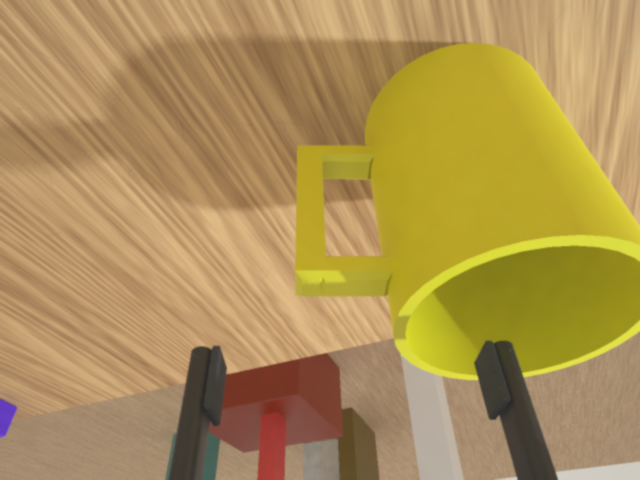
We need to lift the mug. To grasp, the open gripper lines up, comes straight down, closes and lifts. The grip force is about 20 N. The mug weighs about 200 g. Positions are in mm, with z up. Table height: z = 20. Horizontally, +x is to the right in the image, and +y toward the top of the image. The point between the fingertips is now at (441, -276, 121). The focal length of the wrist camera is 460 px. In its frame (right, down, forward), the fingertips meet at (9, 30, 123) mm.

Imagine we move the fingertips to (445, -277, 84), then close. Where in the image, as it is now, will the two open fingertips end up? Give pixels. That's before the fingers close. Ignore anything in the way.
(250, 251) and (461, 248)

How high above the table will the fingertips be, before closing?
64 mm

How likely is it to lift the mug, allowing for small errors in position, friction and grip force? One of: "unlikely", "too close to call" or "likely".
likely

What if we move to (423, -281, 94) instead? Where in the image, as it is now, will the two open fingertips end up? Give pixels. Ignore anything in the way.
(179, 285) and (397, 282)

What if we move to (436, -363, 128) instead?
(243, 478) and (414, 474)

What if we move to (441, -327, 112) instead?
(248, 401) and (436, 397)

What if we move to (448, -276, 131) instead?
(245, 390) and (514, 385)
